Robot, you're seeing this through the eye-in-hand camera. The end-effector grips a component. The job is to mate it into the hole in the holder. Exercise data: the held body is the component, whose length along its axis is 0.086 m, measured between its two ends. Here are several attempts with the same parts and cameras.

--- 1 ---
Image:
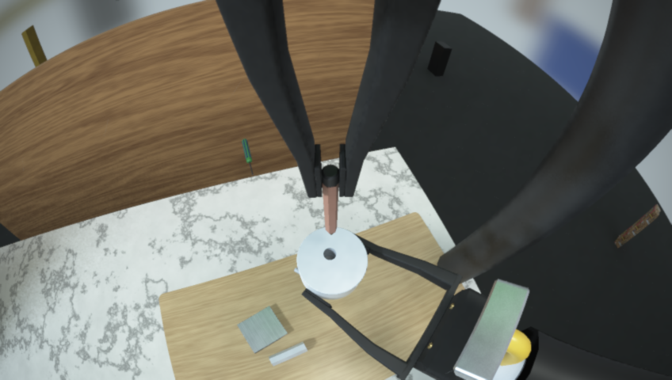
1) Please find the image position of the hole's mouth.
(329,253)
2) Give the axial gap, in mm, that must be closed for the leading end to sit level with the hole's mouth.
Hard to tell at this size: roughly 12 to 34 mm. A closer look would settle it.

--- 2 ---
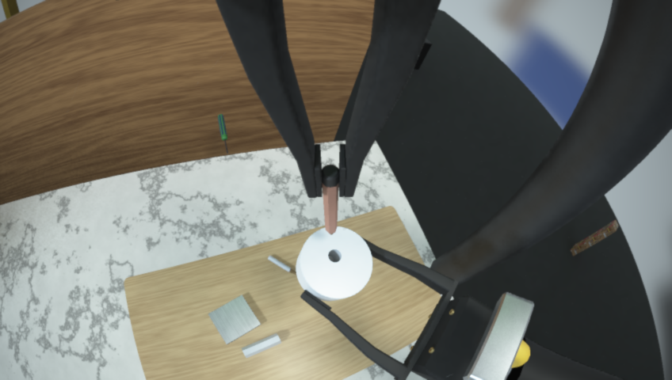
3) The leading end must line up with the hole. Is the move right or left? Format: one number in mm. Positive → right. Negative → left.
+4.8
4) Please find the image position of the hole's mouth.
(334,255)
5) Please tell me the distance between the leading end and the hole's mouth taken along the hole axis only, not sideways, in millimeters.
9.5 mm

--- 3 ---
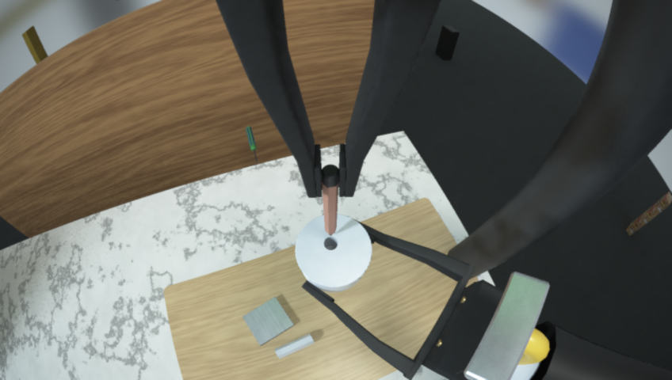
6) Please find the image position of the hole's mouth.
(330,243)
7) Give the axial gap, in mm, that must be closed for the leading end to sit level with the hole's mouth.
Hard to tell at this size: roughly 0 to 15 mm. A closer look would settle it.

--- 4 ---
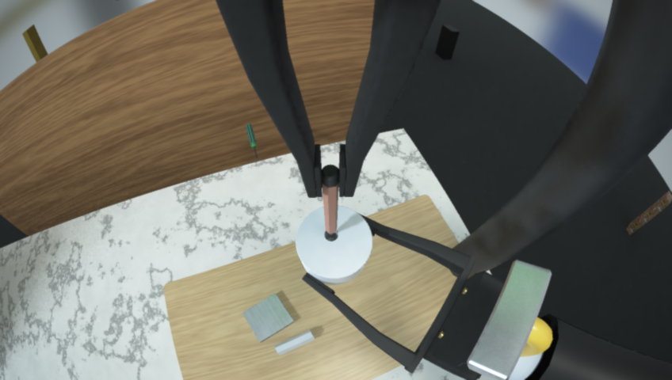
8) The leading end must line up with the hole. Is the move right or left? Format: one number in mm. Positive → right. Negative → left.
0.0
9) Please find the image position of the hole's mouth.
(331,234)
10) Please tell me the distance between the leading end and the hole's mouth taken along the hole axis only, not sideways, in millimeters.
0.2 mm

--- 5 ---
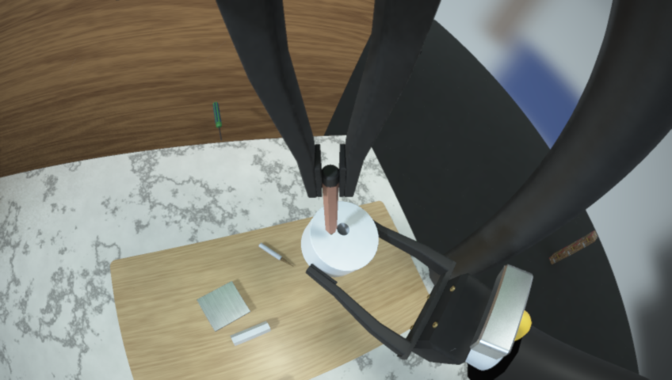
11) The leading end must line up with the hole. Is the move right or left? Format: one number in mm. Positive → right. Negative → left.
+10.9
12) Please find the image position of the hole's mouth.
(343,229)
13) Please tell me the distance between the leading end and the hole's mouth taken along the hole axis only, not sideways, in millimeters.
5.2 mm

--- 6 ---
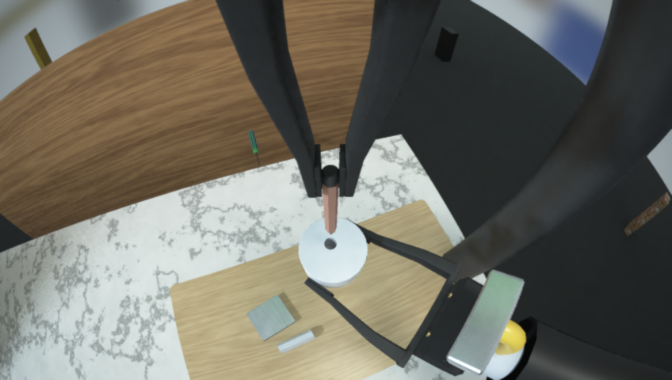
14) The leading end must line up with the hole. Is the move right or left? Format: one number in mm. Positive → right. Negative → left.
-0.6
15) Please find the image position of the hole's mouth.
(330,243)
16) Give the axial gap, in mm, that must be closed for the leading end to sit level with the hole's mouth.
Hard to tell at this size: roughly 14 to 37 mm. A closer look would settle it.

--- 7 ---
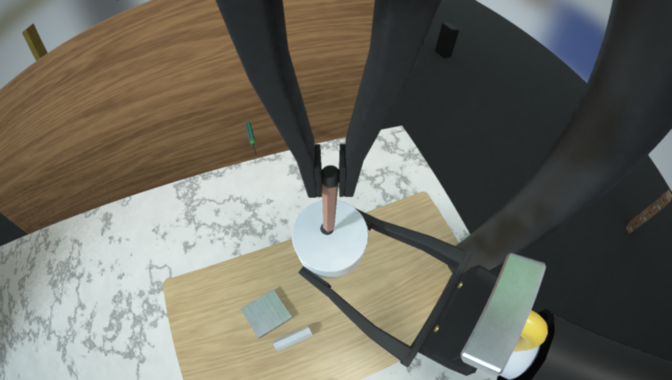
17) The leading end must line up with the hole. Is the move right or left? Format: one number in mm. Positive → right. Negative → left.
-1.0
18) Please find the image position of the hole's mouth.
(327,228)
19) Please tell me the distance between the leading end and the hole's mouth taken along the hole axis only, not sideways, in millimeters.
0.2 mm

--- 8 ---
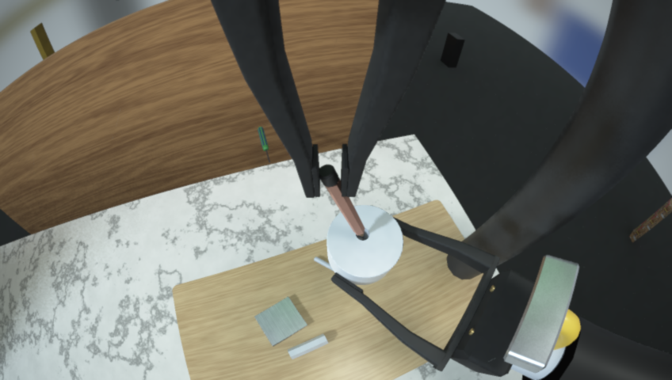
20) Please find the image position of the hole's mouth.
(362,233)
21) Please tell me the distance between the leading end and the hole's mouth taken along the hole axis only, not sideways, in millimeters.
1.8 mm
